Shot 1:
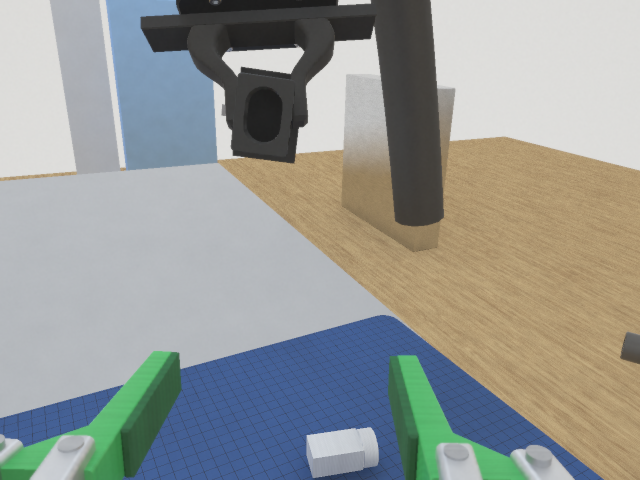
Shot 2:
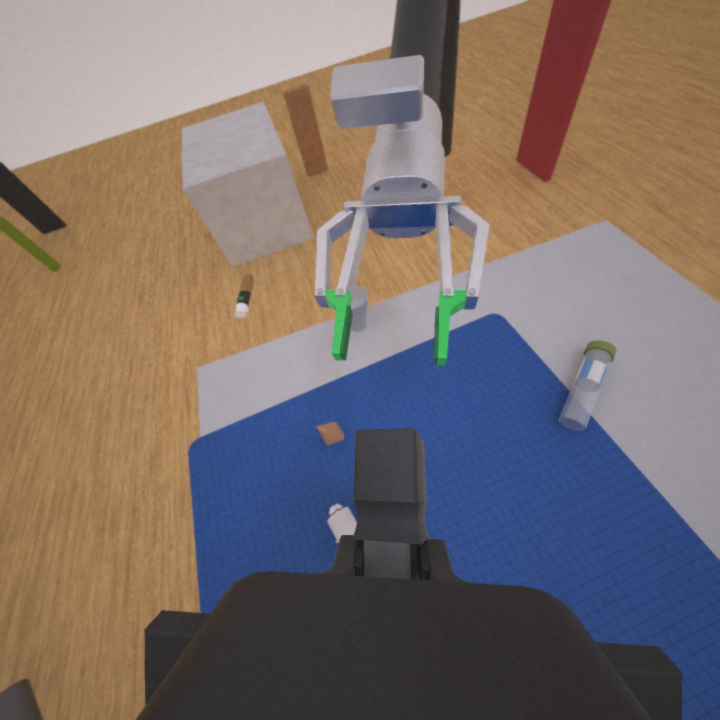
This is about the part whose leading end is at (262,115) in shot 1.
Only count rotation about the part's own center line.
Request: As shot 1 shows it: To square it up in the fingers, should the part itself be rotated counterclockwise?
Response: Yes
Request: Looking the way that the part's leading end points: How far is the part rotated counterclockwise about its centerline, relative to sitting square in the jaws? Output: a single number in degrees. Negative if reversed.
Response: 11
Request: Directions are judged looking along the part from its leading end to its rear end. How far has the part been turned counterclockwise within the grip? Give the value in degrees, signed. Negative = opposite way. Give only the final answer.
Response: -11
